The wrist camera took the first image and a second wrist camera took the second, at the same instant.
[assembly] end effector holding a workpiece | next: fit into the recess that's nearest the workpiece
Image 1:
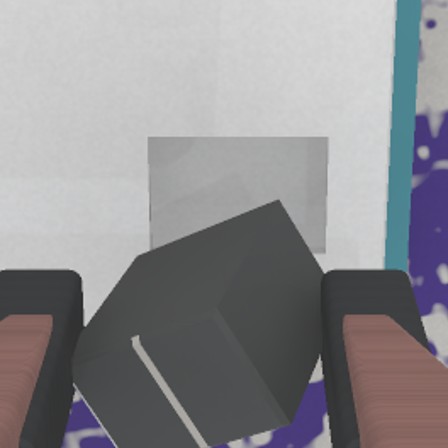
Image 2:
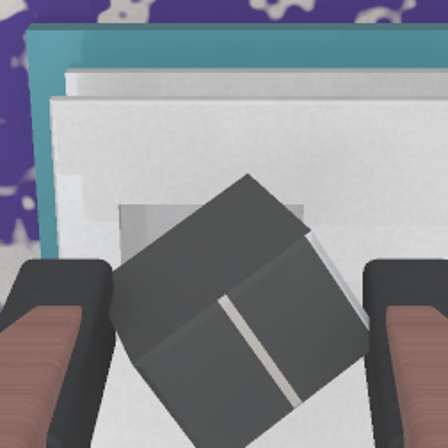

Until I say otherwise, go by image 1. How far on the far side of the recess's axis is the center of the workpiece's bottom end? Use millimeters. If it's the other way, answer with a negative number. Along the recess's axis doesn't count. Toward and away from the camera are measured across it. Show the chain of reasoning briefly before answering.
Image 1: leading end at (238, 275), recess at (238, 196)
Image 2: leading end at (204, 275), recess at (212, 264)
Let g be the gap along the axis, d the offset away from image 1's camera, and s the offset to the right in image 1
s ≈ 0.1 mm
In image 1 it looks 9.7 mm out along the axis: 0.41 g + 0.91 d = 9.7
In image 2 it looks 1.4 mm out along the axis: 0.45 g - 0.89 d + 0.11 s = 1.4
Solving: g = 12.8 mm, d = 4.9 mm
Answer: +4.9
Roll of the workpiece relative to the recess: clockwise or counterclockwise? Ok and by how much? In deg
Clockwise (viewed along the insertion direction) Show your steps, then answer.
Across its leading end, its midline runs from (209, 229) to (267, 320)
Matched to the recess, that would run from (237, 227) to (239, 322)
So it's rolled about 31° counterclockwise
Answer: counterclockwise, 31°
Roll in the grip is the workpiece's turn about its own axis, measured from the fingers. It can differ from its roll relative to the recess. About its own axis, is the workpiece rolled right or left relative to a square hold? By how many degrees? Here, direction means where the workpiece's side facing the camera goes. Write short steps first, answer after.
Across its leading end, its midline runs from (209, 229) to (267, 320)
Square in the fingers, that would run from (238, 227) to (238, 321)
So it's rolled about 32° left
Answer: left, 32°
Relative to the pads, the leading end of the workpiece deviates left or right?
right
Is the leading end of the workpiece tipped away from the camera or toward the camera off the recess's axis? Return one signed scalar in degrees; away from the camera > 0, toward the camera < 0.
-6
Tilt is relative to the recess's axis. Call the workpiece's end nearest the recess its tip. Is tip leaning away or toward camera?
toward
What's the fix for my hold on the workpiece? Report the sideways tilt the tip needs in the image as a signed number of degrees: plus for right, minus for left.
-18°
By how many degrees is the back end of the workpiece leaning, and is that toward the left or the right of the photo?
18°, toward the left.
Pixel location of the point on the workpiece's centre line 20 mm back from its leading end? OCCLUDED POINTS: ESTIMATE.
(181, 376)
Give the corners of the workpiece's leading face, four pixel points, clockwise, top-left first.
(145, 255), (278, 202), (336, 296), (202, 342)
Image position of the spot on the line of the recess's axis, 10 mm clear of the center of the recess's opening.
(237, 230)
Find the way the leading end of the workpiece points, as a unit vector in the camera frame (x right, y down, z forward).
[0.31, -0.41, 0.85]
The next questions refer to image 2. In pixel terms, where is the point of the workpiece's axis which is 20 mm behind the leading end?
(254, 340)
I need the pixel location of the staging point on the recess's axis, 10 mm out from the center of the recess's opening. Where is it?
(207, 301)
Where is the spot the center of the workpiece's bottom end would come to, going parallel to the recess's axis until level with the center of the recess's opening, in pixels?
(210, 229)
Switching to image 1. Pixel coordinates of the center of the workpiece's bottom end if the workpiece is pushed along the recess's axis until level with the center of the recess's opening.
(238, 229)
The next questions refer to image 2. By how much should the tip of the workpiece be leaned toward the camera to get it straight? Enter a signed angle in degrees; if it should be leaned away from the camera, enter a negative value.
9°
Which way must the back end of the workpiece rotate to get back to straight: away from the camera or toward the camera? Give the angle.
Away from the camera, 9°
